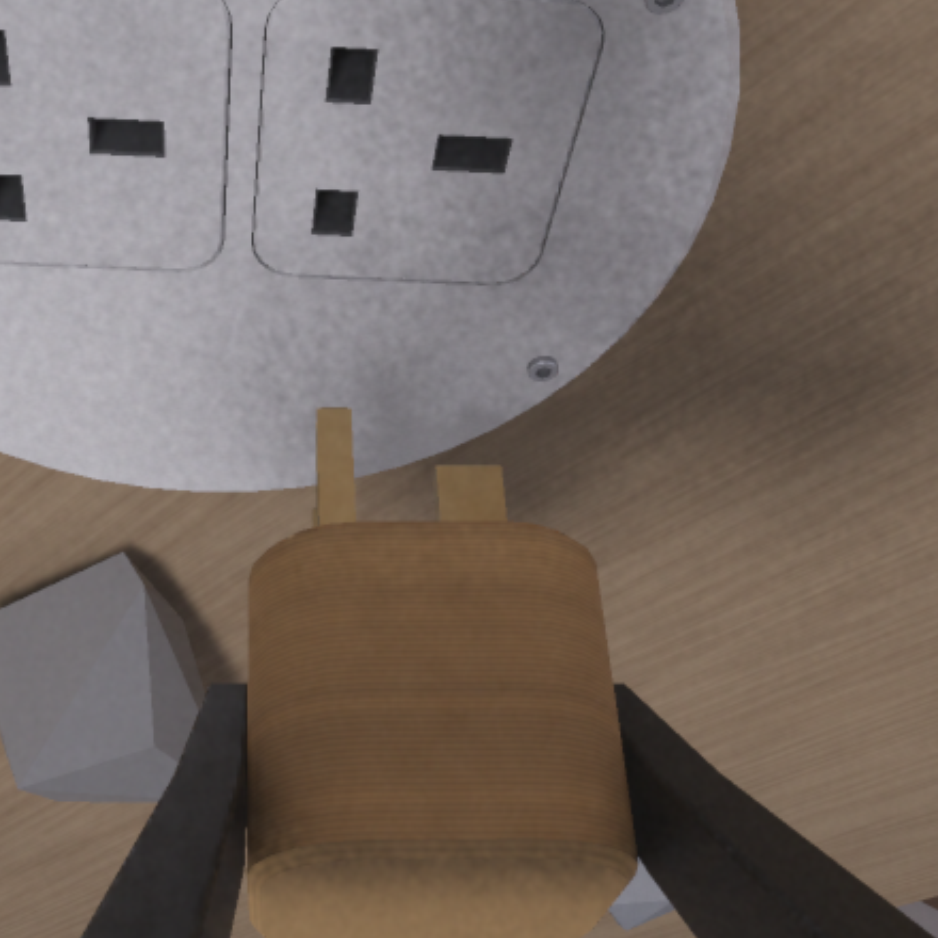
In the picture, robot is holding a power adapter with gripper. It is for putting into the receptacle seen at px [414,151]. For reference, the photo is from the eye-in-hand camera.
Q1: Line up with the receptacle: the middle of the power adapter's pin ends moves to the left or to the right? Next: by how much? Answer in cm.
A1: right, 0.44 cm
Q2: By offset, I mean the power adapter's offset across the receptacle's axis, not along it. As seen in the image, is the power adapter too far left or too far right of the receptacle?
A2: Too far left
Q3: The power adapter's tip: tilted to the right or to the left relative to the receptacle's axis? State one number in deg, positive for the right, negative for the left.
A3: 0.5
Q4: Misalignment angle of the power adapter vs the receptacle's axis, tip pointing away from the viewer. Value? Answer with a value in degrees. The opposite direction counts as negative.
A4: -5.2
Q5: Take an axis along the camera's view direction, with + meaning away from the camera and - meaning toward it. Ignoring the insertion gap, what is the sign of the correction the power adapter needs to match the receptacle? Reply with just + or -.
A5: -
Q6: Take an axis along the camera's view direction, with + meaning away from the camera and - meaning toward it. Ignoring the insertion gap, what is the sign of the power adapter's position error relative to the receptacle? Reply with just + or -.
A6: +
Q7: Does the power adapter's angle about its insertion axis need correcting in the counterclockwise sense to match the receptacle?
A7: No.
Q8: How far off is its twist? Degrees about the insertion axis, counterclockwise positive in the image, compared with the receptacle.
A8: +3.5
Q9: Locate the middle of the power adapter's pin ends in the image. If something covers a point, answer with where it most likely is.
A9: (406, 471)
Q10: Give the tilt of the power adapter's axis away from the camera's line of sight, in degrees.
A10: 57.3°
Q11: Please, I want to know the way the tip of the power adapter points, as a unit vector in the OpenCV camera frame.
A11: [-0.01, -0.86, 0.50]
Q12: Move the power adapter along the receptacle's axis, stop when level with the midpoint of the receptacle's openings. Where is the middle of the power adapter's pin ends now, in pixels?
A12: (390, 250)
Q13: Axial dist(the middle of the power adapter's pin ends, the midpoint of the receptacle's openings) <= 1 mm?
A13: no
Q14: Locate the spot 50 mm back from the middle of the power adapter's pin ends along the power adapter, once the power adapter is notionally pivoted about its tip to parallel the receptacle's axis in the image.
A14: (433, 853)
